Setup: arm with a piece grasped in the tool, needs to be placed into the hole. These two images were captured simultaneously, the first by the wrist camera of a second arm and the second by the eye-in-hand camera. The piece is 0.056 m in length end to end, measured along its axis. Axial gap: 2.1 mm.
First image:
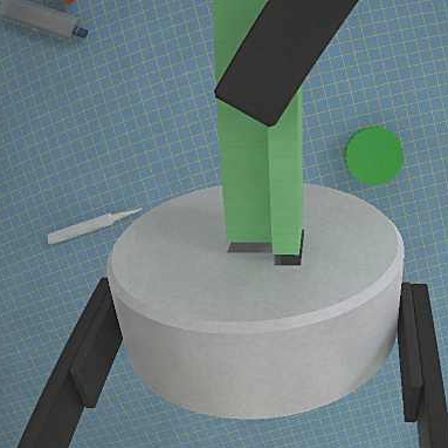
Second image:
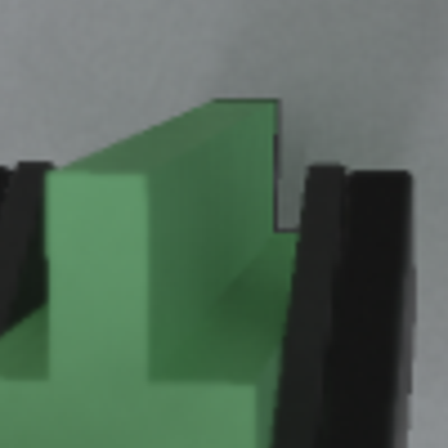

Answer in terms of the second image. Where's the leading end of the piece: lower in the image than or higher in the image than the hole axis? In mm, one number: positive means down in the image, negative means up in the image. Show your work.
Tip at (242,201), hole at (245,199)
Gap along the axis ≈ 2.1 mm
Pushed straight in, it lands at (246,198)
Its miss has a component of 1.5 px up in the image
Scale that way ≈ 13.99 px/mm
Offset = 1.5 / 13.99 = 0.1 mm
Final answer: -0.1

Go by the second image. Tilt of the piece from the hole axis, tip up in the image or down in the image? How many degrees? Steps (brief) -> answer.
Tip at (242,201)
50 mm back along its center line: (120,311)
If it were straight, that would be at (115,309)
The difference has a component of 2.4 px down in the image
At about 21.06 px/mm, that's 2.4 / 21.06 = 0.1 mm
Its back end leans asin(0.1 / 50) = 0° that way
Final answer: 0°

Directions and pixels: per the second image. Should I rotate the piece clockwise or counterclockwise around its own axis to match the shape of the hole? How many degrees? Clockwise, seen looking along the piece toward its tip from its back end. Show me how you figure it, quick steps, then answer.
Across its tip, its midline runs from (242,300) to (242,101)
Matched to the hole, that would run from (242,300) to (242,101)
So it's rolled about 0°
Final answer: 0°
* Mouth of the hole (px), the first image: (265,246)
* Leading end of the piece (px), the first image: (264,236)
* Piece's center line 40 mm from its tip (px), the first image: (258,24)
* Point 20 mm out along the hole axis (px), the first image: (261,148)
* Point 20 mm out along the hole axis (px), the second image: (206,232)
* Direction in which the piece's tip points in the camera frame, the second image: [-0.02, -0.16, 0.99]
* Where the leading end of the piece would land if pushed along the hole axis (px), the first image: (265,246)
